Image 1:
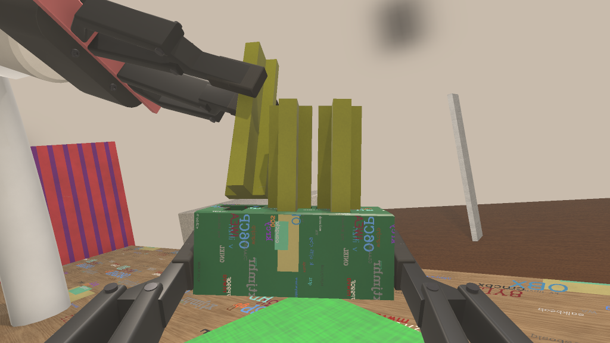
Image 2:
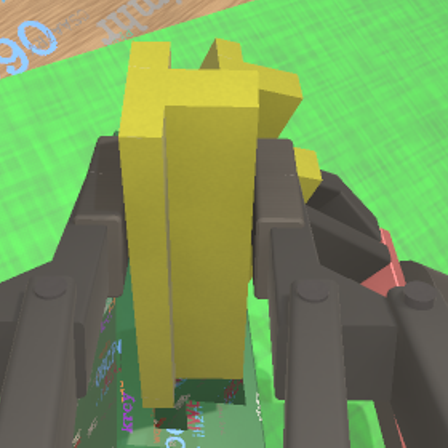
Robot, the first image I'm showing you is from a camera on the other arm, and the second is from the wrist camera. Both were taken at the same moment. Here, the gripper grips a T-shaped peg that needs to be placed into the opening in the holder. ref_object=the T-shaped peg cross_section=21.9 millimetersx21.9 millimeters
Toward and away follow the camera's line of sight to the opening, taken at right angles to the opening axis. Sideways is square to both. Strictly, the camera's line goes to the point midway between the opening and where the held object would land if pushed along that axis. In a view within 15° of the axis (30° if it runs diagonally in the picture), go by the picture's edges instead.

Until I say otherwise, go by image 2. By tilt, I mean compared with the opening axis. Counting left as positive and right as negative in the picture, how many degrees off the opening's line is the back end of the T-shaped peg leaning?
17°
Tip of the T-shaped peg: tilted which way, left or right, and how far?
17° to the right
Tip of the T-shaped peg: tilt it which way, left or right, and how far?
17° to the left
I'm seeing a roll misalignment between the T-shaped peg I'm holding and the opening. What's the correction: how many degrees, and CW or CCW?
7° CCW
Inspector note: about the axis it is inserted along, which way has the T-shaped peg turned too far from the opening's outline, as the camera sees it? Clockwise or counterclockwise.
clockwise
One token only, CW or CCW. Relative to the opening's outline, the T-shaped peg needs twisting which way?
CCW
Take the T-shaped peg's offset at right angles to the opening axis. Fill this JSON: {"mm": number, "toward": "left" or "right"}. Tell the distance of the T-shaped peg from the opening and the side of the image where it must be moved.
{"mm": 3.6, "toward": "right"}
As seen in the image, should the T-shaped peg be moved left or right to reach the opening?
Right
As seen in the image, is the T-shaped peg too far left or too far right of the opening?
Too far left
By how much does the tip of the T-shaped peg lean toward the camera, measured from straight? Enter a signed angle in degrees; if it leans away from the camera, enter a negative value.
-13°
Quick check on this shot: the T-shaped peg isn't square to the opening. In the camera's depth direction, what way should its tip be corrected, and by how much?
Toward the camera, 13°
